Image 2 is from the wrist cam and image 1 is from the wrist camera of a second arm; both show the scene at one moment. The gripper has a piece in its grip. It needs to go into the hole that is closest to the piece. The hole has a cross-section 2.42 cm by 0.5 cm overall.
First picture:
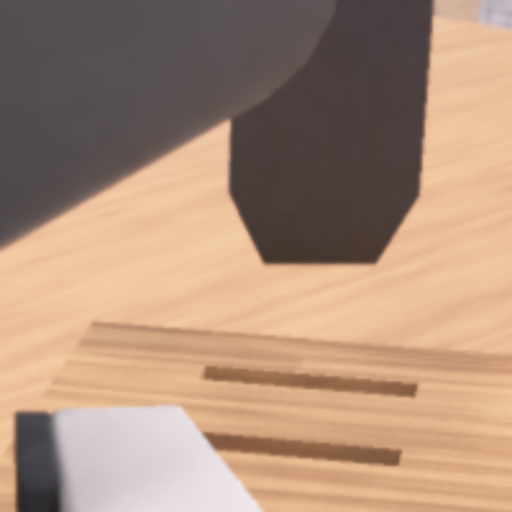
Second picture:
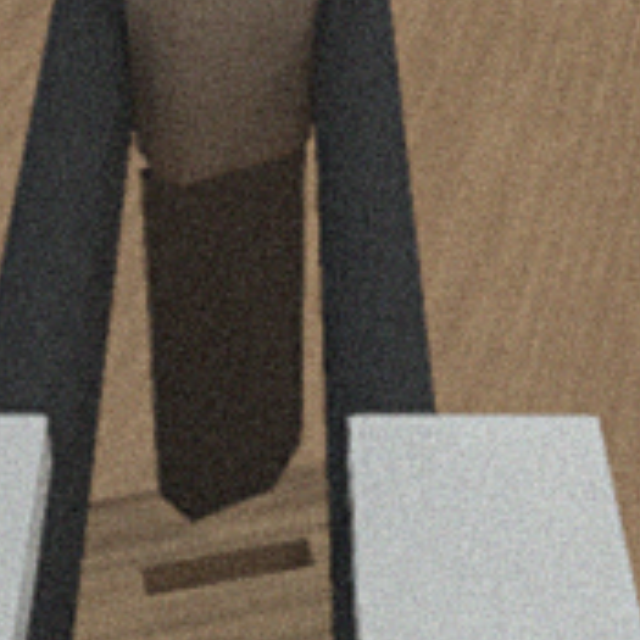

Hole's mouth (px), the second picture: [228, 566]
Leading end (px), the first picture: [319, 264]
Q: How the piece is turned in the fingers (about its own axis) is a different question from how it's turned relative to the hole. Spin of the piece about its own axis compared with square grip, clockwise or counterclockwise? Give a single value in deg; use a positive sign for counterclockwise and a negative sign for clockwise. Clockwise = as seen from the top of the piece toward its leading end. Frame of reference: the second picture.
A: 27.0
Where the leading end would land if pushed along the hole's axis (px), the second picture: [232, 571]
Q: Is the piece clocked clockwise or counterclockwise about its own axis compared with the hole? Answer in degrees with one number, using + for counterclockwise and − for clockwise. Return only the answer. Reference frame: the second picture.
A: 14.9
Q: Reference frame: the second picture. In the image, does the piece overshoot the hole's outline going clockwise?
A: No.
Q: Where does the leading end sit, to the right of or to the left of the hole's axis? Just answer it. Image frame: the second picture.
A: Right
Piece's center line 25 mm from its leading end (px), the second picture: [228, 373]
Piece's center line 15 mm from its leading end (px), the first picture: [327, 129]
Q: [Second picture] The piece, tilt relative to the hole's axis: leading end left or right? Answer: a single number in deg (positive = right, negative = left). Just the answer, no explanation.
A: 0.0
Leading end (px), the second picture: [231, 504]
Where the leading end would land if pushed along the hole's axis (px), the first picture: [312, 384]
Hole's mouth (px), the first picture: [308, 381]
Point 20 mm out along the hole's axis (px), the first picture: [318, 208]
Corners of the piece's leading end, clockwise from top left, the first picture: [262, 262], [374, 263], [375, 265], [263, 265]
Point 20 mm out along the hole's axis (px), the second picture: [225, 469]
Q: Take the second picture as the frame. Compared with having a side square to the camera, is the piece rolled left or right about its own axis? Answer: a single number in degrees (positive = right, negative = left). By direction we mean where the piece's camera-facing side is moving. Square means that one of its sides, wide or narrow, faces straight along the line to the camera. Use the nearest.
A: 24.9
